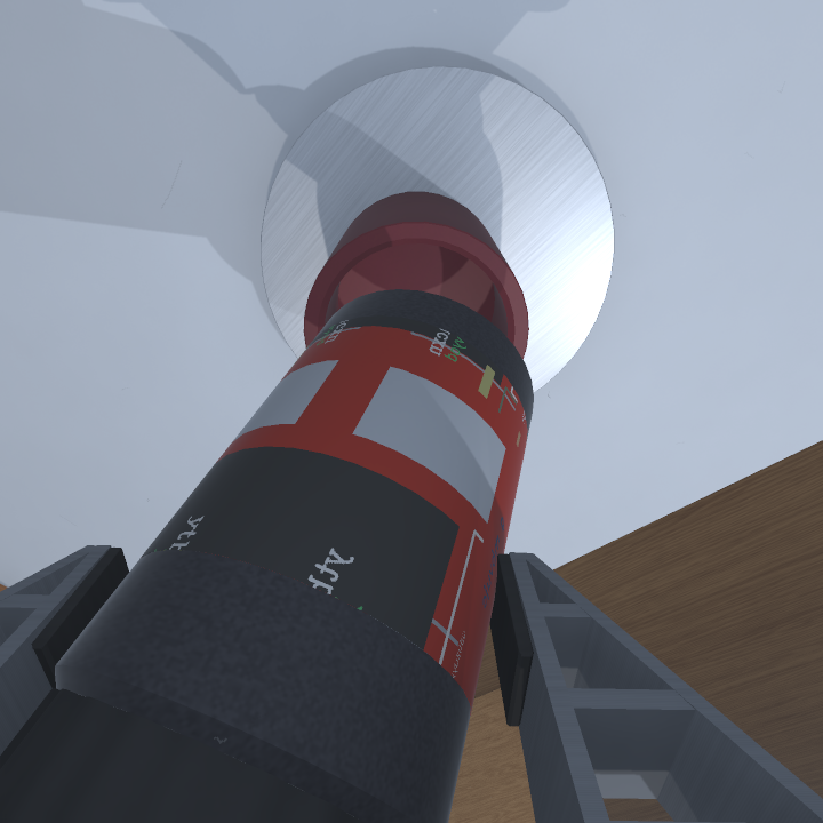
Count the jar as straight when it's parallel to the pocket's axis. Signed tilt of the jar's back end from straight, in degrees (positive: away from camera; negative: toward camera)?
+13°
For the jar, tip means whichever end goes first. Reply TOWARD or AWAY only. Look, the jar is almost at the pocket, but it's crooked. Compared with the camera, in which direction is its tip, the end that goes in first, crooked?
TOWARD
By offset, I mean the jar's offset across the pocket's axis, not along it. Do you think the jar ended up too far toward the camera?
Yes
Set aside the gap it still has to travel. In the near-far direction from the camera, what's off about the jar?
It's too near the camera.
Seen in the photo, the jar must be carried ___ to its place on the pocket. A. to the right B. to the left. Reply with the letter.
B
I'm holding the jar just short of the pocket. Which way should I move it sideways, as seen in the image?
Left.
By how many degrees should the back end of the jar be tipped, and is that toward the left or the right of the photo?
17°, toward the right.
